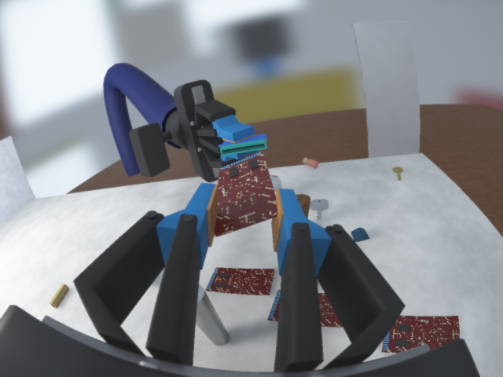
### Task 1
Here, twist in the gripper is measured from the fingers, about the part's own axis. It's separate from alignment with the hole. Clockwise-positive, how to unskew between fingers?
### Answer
+26°

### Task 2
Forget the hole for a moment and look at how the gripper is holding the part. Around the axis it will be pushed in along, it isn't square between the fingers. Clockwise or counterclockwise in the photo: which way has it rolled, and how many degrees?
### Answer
counterclockwise, 26 degrees

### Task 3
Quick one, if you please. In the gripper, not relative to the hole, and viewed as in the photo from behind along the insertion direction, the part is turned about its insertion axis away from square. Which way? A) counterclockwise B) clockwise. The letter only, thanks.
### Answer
A

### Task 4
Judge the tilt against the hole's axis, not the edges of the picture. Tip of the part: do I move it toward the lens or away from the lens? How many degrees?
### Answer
Away from the lens, 3°

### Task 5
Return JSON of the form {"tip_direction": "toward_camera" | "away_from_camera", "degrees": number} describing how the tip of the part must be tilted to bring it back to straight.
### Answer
{"tip_direction": "away_from_camera", "degrees": 3}

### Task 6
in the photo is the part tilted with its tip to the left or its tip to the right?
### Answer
left

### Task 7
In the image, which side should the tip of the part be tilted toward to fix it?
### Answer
Right

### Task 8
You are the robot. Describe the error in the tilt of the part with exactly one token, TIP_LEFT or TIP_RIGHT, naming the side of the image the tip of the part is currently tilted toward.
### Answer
TIP_LEFT

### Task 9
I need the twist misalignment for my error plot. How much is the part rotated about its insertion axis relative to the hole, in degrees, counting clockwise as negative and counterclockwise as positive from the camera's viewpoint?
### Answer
12°
